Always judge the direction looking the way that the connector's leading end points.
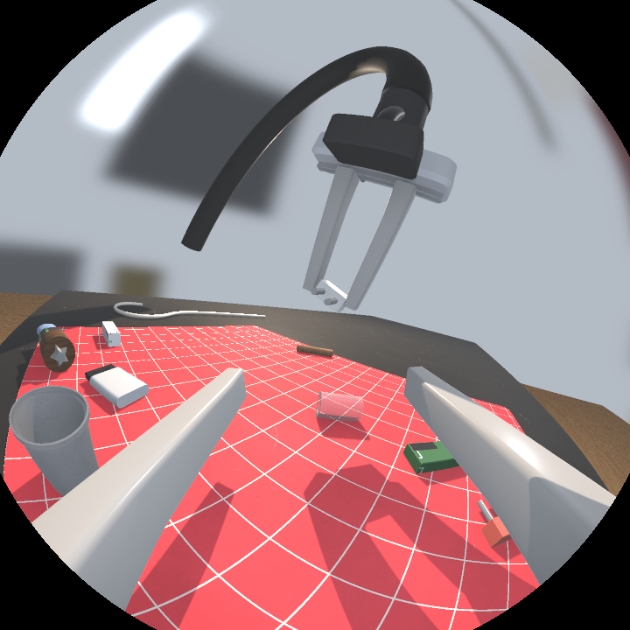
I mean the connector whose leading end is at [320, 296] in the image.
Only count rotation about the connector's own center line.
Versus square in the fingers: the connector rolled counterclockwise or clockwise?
Counterclockwise
